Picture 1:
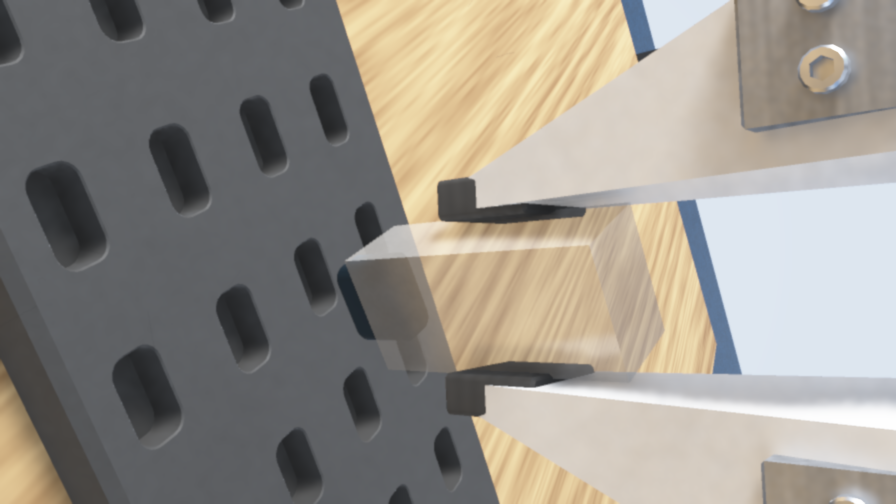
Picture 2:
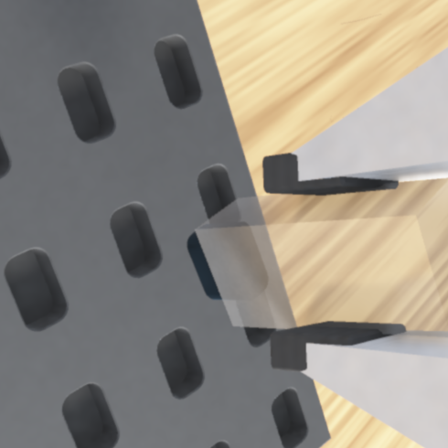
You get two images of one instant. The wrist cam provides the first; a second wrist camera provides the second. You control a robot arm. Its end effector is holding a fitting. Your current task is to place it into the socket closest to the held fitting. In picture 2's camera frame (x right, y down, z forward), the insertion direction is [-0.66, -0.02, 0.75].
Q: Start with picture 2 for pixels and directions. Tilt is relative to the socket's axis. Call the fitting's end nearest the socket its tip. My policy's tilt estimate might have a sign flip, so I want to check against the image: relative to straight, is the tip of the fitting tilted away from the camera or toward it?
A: The tip is tilted toward the camera.
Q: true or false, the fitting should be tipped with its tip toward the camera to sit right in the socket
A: false
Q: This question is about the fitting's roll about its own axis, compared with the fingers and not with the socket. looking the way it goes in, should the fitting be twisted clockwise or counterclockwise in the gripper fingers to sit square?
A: clockwise
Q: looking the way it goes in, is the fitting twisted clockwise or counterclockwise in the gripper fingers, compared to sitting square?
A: counterclockwise
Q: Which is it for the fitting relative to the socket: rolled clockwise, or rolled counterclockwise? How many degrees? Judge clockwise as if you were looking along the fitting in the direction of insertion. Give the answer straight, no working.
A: 4° counterclockwise
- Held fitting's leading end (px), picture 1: (361, 297)
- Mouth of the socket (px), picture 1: (244, 328)
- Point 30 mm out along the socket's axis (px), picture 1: (370, 314)
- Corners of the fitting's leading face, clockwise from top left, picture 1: (333, 272), (361, 252), (387, 320), (361, 342)
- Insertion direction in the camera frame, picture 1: [-0.87, 0.13, 0.48]
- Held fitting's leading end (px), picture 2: (208, 262)
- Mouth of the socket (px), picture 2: (136, 239)
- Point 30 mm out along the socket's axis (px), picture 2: (214, 246)
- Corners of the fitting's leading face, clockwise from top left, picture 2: (183, 239), (208, 222), (231, 282), (208, 302)
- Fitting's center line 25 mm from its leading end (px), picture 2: (309, 259)
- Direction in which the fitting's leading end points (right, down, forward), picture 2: [-0.78, 0.06, 0.63]
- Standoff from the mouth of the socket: 28.3 mm
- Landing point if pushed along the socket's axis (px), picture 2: (135, 253)
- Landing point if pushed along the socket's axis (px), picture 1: (244, 312)
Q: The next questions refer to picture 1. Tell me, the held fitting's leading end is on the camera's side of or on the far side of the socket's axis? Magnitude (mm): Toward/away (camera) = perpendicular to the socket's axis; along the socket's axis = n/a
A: 0.3 mm to the far side
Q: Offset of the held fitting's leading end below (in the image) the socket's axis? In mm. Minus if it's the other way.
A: -3.1
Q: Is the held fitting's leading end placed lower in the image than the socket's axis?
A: No
